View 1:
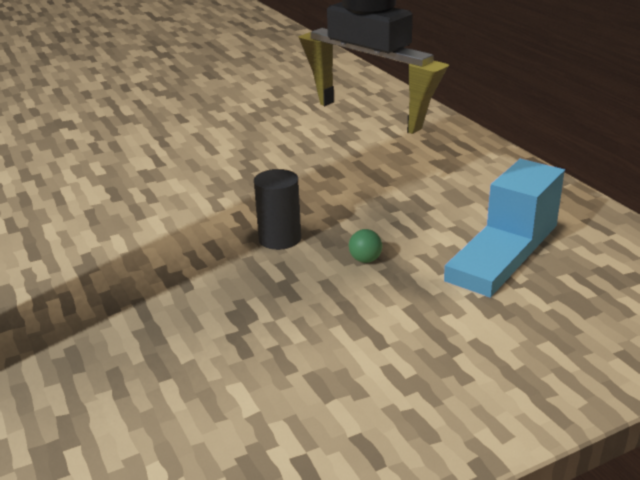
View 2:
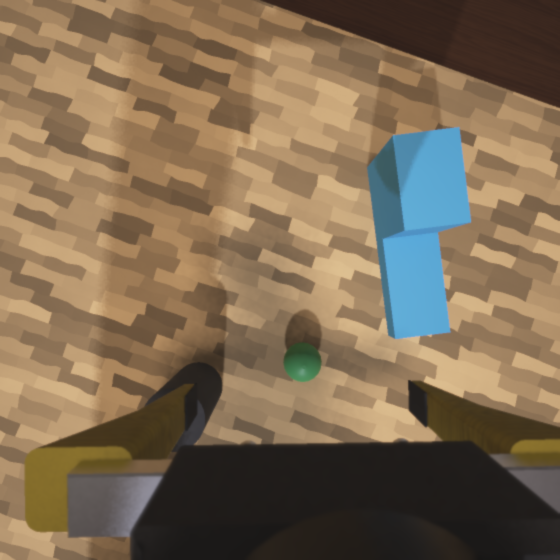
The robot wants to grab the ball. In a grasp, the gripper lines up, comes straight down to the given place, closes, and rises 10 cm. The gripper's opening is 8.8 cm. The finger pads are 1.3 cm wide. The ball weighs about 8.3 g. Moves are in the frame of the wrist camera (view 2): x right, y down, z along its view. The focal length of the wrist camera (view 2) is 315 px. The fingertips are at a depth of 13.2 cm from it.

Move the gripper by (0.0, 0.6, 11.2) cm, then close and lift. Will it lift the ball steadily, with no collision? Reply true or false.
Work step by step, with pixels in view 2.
Open fingertips: (235, 352) and (349, 350)
Their height above the table: 1.7 cm
Way in: clear.
The fingers overlap it by 1.2 cm from their tips.
Width at the pads: 2.8 cm
Once gripped, the pads press on it about 15° from head-on.
Weight: about 8.3 g
Center of mass: (302, 361), 0.8 cm horizontally from the middle of where it's gripped
The pads can hold that.
Answer: true

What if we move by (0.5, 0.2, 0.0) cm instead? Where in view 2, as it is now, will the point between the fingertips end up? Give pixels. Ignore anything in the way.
(314, 401)

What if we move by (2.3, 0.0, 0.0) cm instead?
(358, 396)

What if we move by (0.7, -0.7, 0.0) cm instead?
(320, 380)

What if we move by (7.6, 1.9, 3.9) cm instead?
(438, 405)

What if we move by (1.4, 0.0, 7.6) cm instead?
(315, 354)

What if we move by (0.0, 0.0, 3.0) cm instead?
(298, 374)

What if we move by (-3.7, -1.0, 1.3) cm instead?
(219, 364)

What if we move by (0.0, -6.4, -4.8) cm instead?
(316, 220)
